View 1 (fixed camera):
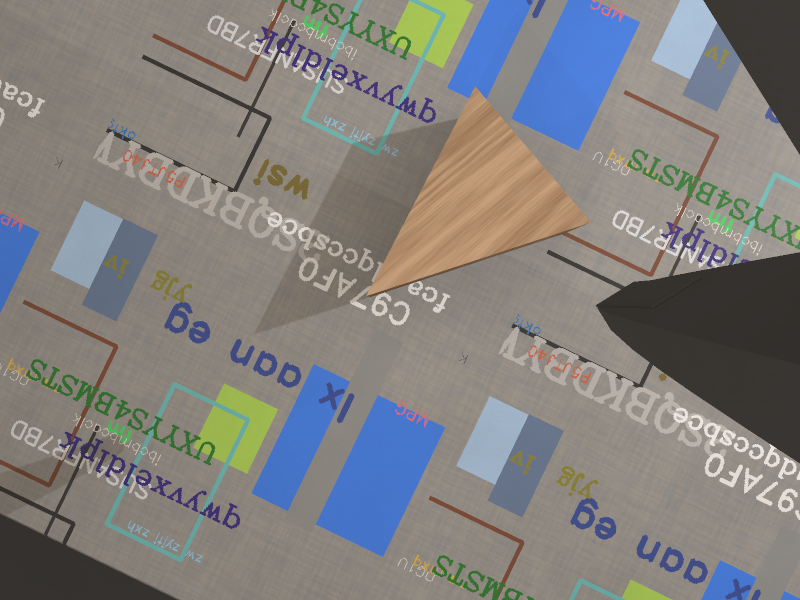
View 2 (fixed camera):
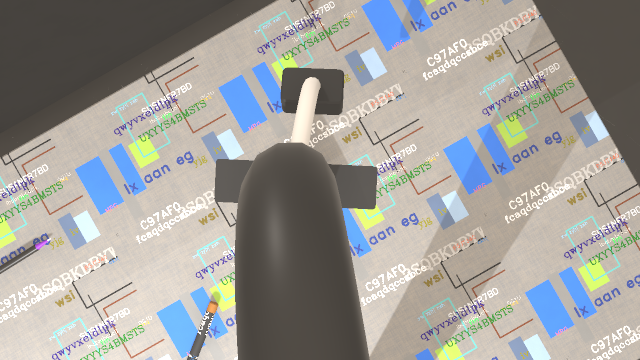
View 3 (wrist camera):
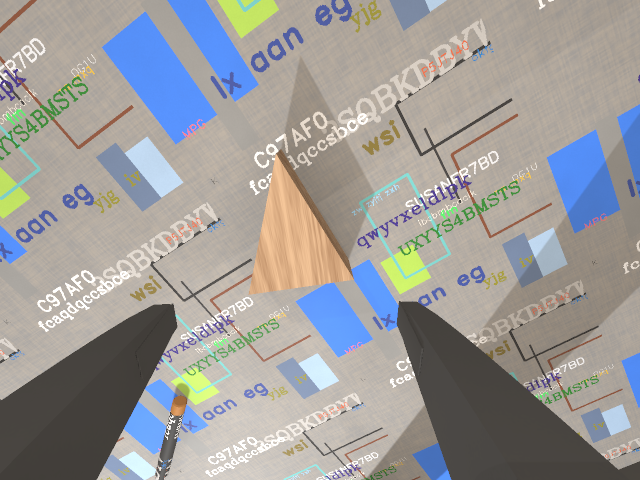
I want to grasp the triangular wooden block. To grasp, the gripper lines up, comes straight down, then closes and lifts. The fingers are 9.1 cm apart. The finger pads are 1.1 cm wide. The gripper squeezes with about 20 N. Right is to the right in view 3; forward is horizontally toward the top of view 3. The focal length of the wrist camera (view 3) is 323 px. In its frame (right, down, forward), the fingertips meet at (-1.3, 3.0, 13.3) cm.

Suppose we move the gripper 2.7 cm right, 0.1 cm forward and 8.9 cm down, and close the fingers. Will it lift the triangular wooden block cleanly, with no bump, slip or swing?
No

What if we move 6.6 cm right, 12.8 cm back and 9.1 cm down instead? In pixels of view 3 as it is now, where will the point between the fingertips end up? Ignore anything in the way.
(381, 385)

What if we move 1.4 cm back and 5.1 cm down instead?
(294, 285)

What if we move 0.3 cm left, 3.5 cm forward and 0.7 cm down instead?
(276, 227)

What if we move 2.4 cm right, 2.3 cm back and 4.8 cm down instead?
(337, 300)

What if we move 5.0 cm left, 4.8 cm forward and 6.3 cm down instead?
(198, 173)

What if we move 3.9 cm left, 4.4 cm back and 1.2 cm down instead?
(212, 378)

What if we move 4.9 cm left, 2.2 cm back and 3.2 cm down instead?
(199, 318)

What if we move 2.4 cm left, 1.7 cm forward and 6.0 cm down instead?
(250, 228)
